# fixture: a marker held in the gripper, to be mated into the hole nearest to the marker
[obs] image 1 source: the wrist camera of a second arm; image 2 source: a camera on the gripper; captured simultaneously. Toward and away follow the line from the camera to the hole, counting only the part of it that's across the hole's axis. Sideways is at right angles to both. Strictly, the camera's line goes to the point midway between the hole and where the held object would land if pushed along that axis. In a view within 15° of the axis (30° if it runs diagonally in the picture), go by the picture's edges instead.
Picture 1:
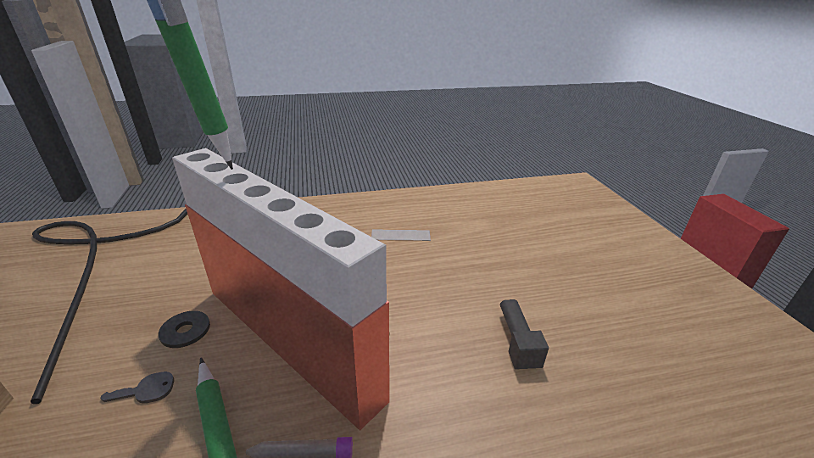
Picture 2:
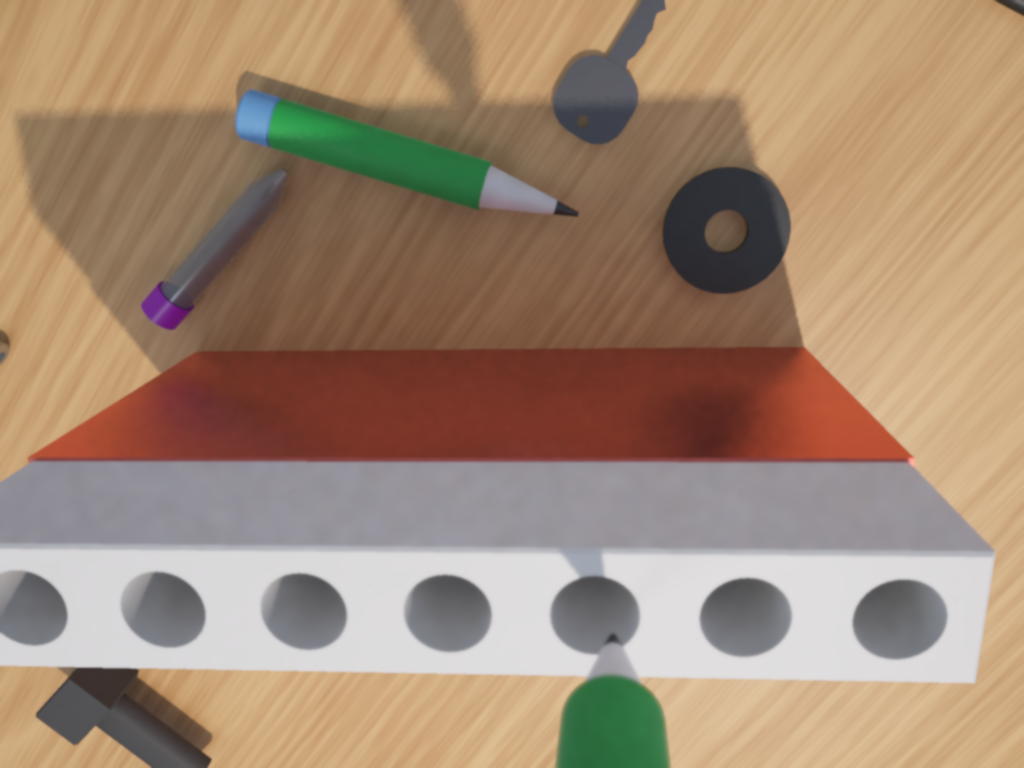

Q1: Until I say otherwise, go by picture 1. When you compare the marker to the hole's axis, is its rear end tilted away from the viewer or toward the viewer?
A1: toward
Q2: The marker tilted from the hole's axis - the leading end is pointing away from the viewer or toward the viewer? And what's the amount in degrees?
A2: 6 degrees away
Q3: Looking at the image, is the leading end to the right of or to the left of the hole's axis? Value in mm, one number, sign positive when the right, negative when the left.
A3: -0.9
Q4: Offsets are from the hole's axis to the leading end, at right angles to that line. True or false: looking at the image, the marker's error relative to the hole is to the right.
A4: False
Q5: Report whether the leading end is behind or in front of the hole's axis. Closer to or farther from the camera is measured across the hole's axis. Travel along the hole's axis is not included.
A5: behind
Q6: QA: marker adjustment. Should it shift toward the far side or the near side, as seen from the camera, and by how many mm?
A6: Near side, 3.4 mm
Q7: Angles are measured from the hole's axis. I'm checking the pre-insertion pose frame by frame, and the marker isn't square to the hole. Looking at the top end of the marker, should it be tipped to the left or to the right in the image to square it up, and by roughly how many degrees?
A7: To the right, about 8°
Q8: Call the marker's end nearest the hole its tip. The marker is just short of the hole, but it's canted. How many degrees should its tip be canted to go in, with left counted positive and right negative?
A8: +8°
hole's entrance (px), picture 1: (235, 178)
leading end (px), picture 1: (231, 168)
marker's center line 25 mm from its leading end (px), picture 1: (220, 140)
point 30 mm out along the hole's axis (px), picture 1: (227, 141)
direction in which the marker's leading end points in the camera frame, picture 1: [0.06, 0.75, 0.66]
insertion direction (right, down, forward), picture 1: [-0.02, 0.84, 0.54]
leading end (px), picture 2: (613, 637)
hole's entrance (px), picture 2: (594, 616)
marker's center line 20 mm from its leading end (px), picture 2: (613, 684)
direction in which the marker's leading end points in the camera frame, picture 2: [0.11, -0.14, 0.98]
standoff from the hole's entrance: 6.9 mm
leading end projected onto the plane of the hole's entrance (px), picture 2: (611, 618)
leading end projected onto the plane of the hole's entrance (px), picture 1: (233, 177)
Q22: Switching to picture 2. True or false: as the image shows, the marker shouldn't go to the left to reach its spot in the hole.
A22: False
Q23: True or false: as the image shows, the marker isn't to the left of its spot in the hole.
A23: True
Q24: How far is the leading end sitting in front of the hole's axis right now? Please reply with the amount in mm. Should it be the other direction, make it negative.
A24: -0.8
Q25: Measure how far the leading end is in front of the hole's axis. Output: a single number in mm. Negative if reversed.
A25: -0.8
